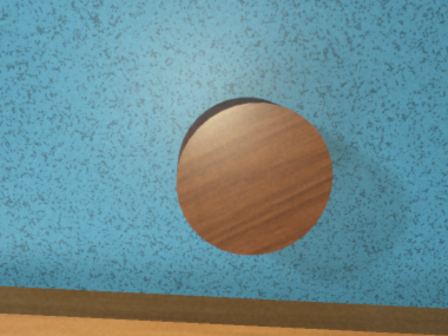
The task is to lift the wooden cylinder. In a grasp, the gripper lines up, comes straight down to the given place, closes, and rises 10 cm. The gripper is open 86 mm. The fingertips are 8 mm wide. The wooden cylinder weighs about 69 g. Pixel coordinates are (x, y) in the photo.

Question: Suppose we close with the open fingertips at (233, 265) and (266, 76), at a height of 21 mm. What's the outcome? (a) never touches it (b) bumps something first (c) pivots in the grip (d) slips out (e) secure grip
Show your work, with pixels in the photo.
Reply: Way in: clear.
The fingers overlap it by 14 mm from their tips.
Width at the pads: 63 mm
Once gripped, the pads press on it head-on.
Weight: about 69 g
Center of mass: (248, 174), 2 mm horizontally from the middle of where it's gripped
The pads can hold that.
Answer: e
